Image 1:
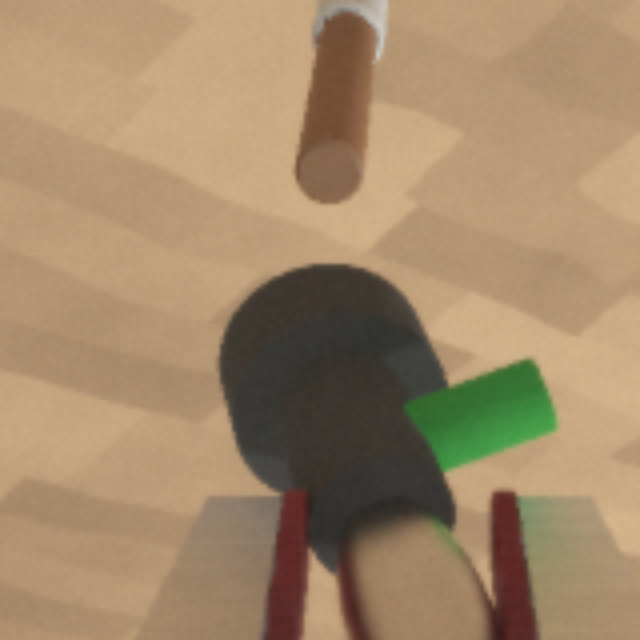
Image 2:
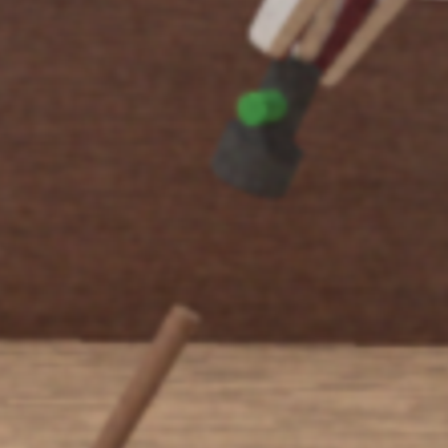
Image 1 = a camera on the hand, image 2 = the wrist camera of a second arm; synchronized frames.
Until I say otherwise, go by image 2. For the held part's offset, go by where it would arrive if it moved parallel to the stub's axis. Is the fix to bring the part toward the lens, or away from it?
Toward the lens, 1 mm.
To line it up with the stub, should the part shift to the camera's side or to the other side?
the camera's side
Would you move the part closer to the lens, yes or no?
Yes
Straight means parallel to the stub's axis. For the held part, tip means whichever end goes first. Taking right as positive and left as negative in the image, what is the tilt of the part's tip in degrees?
7°
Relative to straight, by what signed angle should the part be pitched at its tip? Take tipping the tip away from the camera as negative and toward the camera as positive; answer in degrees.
+11°
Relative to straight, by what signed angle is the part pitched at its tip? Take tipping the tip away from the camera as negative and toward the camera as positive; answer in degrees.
-11°
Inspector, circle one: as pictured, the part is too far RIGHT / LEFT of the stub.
Left
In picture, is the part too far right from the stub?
No
